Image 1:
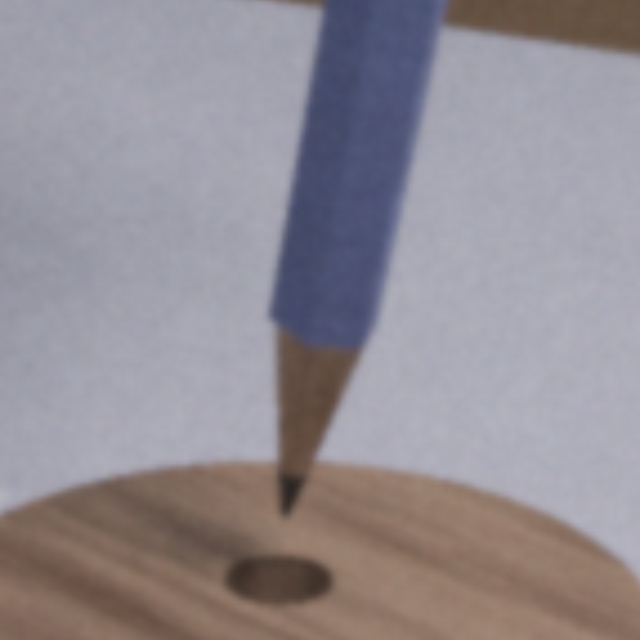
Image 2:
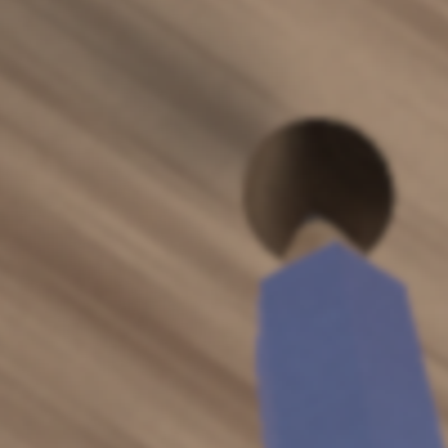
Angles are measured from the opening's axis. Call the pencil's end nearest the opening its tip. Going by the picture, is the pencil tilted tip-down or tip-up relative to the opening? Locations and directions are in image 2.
tip-up
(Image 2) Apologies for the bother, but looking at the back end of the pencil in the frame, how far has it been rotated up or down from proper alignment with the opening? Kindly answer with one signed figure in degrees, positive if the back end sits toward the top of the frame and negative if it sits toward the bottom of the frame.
-6°
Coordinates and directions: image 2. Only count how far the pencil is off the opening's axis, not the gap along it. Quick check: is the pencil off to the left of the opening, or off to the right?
It's off to the right.
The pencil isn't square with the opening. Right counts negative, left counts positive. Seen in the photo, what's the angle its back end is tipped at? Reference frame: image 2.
-11°
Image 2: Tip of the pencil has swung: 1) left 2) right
1
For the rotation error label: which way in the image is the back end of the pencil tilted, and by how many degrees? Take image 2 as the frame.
Right, 11°
